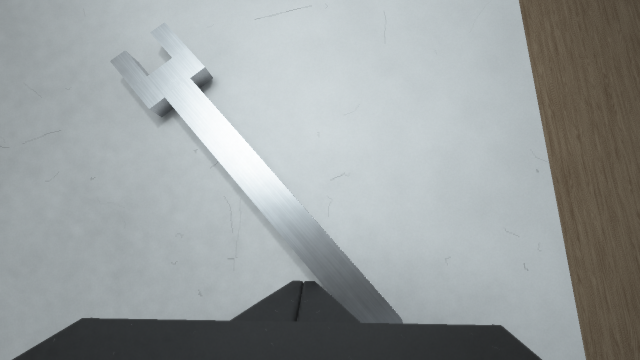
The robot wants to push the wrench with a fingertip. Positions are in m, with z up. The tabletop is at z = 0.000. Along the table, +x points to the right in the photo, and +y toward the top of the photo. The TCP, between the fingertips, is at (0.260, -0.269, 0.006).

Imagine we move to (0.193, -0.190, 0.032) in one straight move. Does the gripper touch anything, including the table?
No

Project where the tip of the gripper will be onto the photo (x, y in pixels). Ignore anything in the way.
(154, 122)

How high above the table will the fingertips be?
0.032 m
